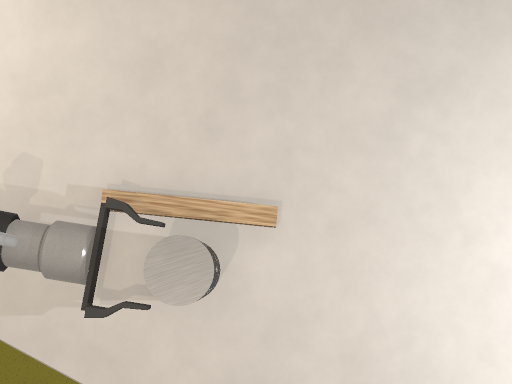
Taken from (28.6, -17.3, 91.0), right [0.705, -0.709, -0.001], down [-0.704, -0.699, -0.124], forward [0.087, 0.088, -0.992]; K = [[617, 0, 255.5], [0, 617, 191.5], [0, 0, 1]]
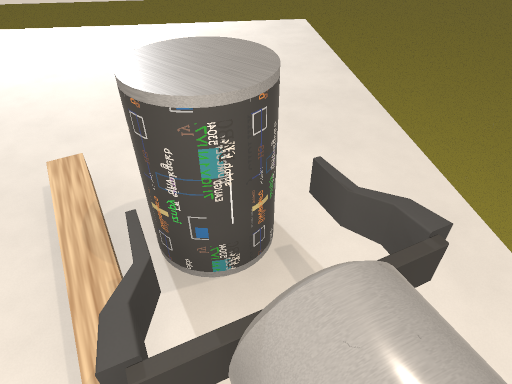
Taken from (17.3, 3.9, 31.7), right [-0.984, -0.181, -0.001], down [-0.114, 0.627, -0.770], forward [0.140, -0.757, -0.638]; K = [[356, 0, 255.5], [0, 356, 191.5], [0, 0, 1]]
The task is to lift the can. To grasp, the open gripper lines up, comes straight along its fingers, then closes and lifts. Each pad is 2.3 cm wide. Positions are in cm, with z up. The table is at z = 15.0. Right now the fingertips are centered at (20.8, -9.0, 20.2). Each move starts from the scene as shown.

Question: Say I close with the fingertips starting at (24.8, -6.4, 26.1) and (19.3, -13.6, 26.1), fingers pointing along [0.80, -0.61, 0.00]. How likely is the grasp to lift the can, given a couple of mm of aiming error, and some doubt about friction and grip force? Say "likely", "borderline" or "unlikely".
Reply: borderline

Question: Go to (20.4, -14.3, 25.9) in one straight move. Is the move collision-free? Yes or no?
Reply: No

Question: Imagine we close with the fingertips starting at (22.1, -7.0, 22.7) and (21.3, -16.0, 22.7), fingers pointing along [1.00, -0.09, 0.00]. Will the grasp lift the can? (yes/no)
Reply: yes

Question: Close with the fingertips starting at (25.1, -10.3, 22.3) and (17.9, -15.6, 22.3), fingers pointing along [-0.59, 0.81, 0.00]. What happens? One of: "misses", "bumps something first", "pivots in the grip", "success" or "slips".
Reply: bumps something first

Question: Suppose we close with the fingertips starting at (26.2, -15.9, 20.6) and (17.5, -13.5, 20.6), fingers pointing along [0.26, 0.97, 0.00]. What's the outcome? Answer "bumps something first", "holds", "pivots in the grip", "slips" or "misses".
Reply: slips

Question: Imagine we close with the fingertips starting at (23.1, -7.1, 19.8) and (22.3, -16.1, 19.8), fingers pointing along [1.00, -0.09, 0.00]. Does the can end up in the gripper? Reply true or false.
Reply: true

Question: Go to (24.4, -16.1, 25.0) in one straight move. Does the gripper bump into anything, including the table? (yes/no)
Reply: yes
